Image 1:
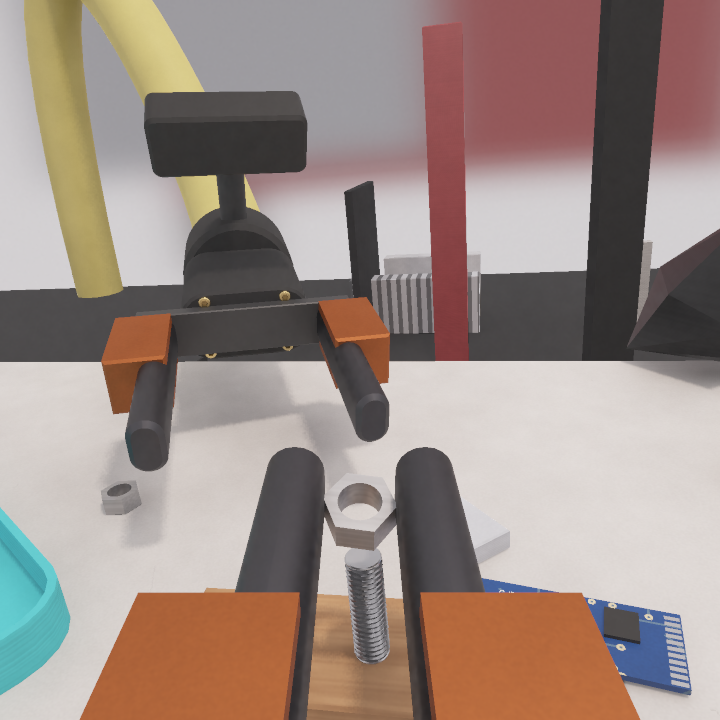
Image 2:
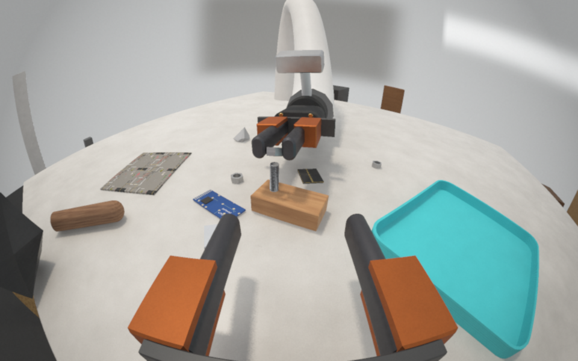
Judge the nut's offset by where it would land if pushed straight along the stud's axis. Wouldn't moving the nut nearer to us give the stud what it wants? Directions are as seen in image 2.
No
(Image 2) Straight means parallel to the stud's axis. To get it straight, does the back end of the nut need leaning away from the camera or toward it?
Toward the camera
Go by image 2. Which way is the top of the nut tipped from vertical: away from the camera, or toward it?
away
